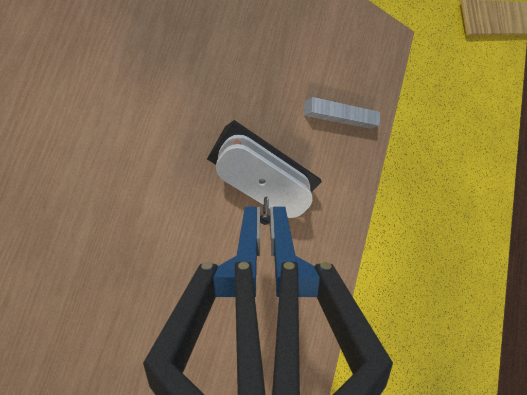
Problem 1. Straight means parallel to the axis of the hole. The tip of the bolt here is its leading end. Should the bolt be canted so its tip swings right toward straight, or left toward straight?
Left

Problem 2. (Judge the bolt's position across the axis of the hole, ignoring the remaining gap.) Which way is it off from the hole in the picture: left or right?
Right
